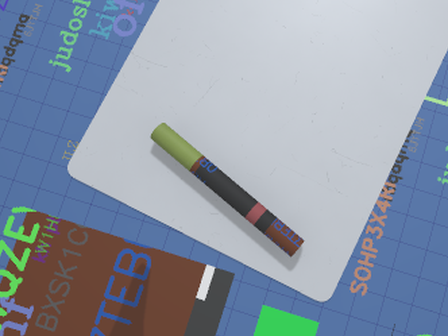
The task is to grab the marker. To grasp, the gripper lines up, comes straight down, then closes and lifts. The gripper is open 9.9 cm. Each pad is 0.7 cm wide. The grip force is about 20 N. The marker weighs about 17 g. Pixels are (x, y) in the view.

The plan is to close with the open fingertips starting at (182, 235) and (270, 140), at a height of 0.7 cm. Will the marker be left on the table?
No
